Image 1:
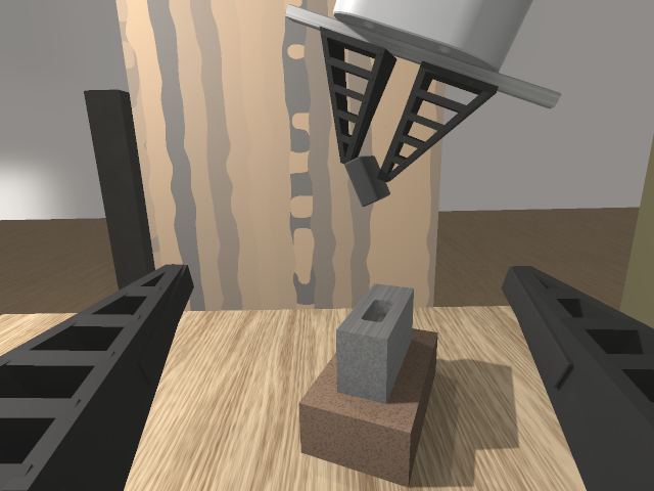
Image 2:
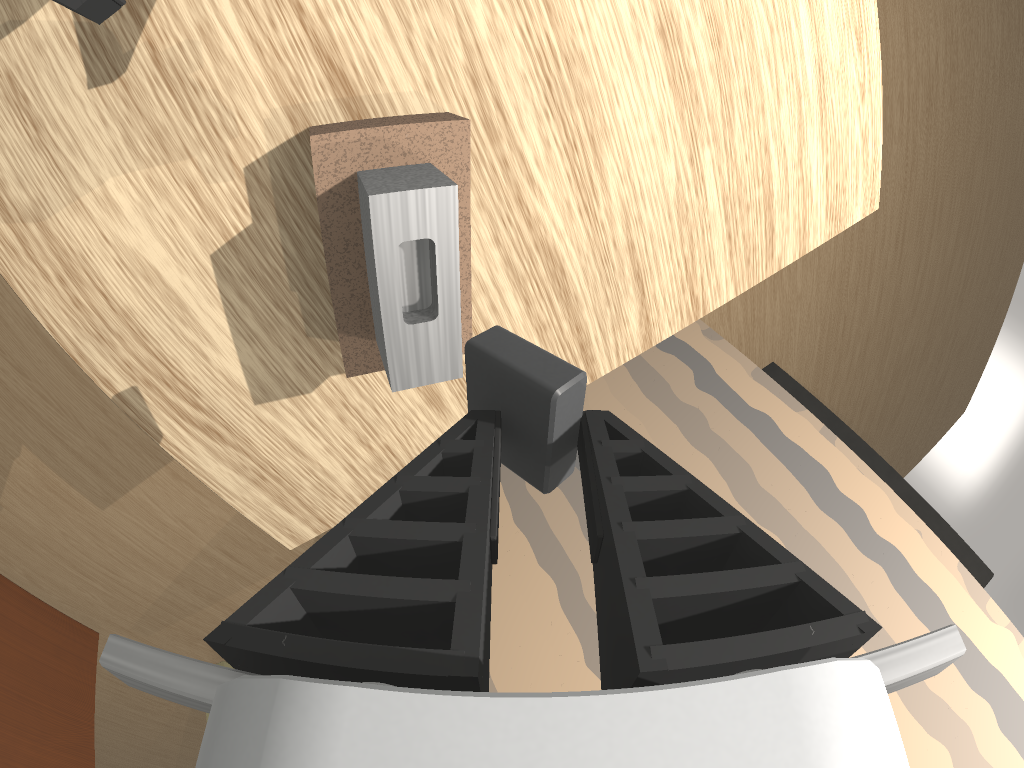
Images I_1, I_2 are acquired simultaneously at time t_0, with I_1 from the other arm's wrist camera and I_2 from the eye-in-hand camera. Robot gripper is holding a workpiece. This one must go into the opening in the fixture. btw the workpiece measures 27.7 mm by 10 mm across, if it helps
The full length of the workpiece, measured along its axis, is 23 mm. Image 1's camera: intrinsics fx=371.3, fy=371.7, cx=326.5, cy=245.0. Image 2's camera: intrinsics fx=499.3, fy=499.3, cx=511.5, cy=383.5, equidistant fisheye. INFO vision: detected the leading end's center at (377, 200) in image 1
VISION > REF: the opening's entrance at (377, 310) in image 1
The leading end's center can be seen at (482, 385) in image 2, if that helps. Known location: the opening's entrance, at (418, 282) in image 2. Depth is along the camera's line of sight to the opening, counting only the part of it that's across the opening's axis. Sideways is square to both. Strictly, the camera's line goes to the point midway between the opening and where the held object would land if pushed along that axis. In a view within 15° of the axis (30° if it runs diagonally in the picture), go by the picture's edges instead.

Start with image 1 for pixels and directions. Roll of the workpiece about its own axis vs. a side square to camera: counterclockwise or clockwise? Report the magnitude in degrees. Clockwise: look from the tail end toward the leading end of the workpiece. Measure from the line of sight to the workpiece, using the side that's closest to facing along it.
clockwise, 15.7°

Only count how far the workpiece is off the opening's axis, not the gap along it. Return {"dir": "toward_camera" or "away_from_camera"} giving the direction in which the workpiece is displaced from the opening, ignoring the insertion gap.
{"dir": "toward_camera"}

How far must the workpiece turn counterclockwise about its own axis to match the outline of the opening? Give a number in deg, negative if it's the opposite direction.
-1.4

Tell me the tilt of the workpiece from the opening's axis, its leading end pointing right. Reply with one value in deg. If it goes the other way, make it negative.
23.4

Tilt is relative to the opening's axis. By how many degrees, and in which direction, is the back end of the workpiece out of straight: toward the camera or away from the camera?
7.2°, away from the camera
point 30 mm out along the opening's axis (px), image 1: (378, 260)
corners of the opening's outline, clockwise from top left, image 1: (374, 299), (394, 301), (381, 322), (359, 319)
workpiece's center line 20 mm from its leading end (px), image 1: (362, 165)
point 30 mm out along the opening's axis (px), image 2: (442, 327)
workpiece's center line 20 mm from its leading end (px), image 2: (553, 430)
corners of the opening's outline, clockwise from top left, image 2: (396, 242), (434, 237), (439, 319), (404, 326)
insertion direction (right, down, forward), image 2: [-0.37, -0.57, 0.74]
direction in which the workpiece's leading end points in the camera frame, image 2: [-0.72, -0.44, 0.54]
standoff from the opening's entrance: 64.4 mm
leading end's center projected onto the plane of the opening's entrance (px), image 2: (417, 269)
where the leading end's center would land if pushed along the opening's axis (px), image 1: (376, 313)
